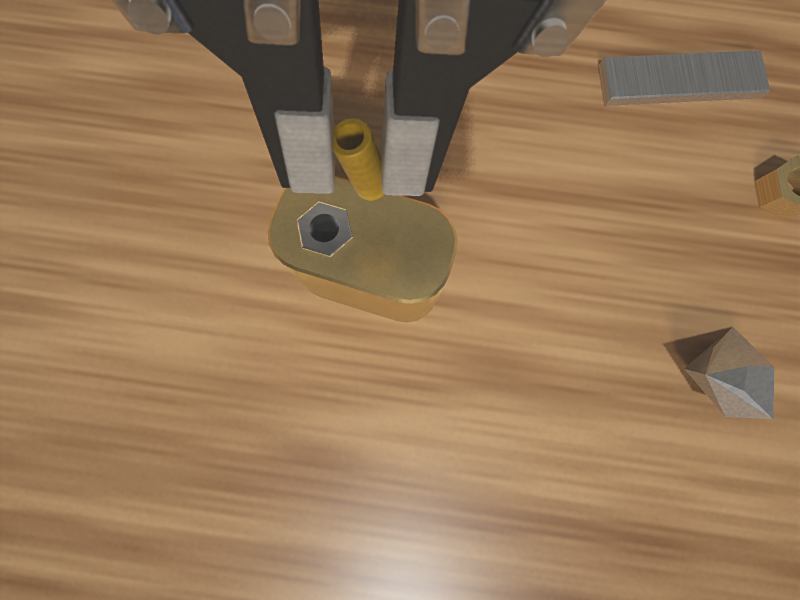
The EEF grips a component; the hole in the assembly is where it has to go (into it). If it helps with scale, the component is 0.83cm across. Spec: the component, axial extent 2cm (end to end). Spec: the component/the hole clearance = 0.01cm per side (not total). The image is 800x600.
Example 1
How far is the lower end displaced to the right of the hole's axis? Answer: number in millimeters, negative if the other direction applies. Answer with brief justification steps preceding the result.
Lower end at [372, 184], hole at [324, 227]
Gap along the axis ≈ 22.7 mm
Pushed straight in, it lands at [376, 218]
Its miss has a component of 52.9 px to the right
Scale that way ≈ 3.5 px/mm
Offset = 52.9 / 3.5 = 15.1 mm
=> 15.1
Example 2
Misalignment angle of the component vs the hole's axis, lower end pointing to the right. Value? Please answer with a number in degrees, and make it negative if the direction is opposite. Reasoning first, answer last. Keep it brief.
Lower end at [372, 184]
10 mm back along its center line: [362, 162]
If it were straight, that would be at [369, 163]
The difference has a component of 6.8 px to the left
At about 4.68 px/mm, that's 6.8 / 4.68 = 1.5 mm
Its back end leans asin(1.5 / 10) = 9° that way, so its lower end points to the right
=> 9
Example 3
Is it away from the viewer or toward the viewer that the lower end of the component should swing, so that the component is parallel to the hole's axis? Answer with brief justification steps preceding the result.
If it were straight, the component would be seen about 25° from end-on
It's seen about 29° from end-on
Its back end leans 29 - 25 = 4° away from the viewer, so its lower end points toward the viewer
=> Away
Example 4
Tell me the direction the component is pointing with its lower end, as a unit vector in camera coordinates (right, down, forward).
[0.15, 0.20, 0.97]
